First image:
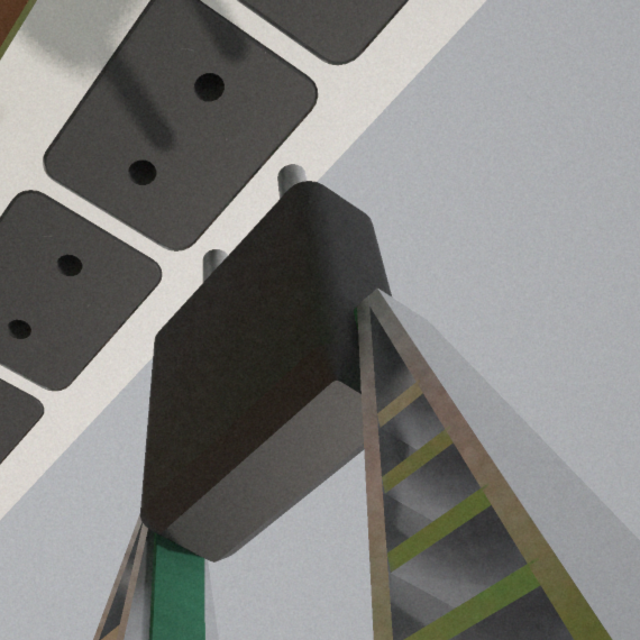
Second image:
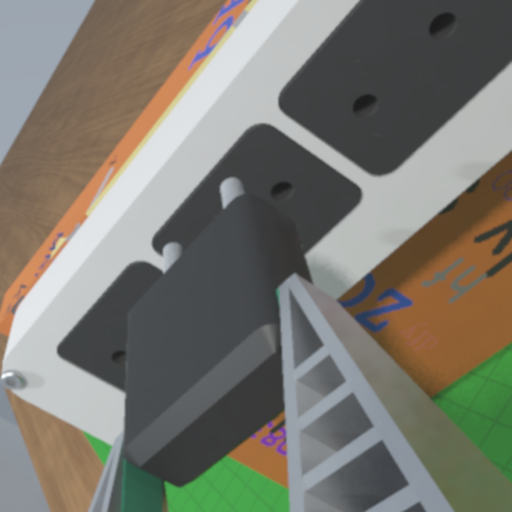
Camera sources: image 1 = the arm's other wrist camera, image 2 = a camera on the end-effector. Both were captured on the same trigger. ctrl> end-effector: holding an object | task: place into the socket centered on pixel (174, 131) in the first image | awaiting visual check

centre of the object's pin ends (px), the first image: (252, 218)
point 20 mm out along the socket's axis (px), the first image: (171, 189)
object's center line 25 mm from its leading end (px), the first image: (258, 308)
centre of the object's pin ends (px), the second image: (201, 219)
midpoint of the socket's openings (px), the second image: (253, 221)
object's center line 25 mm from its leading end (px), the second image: (208, 291)
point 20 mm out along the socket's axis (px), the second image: (262, 271)
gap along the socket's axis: 14 mm
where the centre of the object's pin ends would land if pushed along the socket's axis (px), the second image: (198, 187)
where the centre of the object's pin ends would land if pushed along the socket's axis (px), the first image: (249, 177)

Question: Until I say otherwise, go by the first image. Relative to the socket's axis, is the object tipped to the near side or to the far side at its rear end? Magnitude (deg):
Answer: 1° to the near side

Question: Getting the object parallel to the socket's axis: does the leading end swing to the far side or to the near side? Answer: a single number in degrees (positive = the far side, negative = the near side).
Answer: -1

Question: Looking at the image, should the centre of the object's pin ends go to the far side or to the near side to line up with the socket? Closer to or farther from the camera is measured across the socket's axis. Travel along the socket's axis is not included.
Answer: near side

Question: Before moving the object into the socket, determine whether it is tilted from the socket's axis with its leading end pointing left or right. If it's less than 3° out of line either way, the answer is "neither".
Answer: neither

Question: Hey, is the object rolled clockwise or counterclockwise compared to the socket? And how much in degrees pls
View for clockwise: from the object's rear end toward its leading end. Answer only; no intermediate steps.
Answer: 0°

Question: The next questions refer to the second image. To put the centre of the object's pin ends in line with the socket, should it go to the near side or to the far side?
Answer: far side

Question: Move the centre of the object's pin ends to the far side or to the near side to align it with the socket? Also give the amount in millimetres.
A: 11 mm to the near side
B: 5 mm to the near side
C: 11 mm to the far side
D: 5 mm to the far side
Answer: C
